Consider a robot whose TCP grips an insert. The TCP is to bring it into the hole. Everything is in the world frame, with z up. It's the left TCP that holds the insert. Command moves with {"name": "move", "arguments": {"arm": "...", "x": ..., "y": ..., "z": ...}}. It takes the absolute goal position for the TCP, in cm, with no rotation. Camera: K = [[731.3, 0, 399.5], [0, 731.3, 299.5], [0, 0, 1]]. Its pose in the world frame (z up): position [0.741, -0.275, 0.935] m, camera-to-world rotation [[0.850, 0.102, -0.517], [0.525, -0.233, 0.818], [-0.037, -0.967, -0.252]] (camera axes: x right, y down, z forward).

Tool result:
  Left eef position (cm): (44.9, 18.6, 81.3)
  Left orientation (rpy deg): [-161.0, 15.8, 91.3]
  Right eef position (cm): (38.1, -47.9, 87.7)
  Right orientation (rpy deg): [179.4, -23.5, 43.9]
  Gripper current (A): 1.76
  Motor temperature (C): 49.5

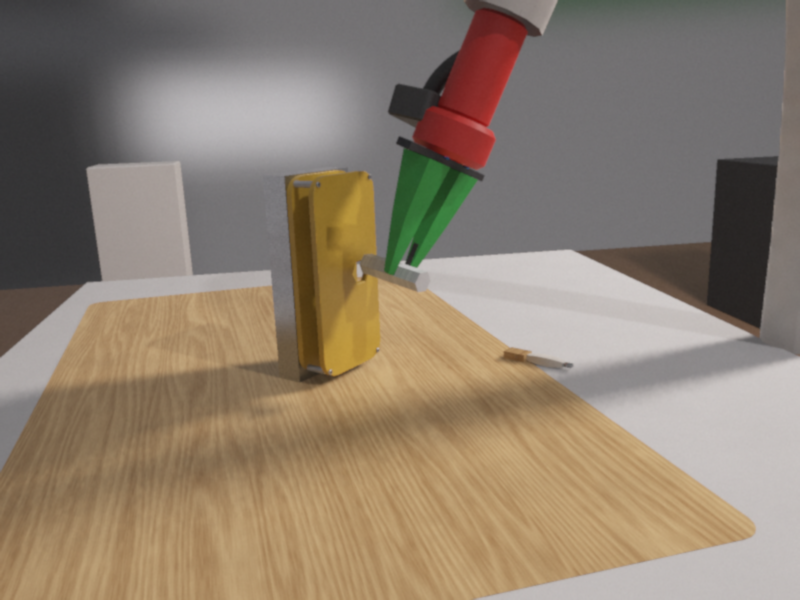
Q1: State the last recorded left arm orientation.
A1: [-161.0, 15.8, 91.3]
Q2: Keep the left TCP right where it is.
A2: {"name": "move", "arguments": {"arm": "left", "x": 44.9, "y": 18.6, "z": 81.3}}
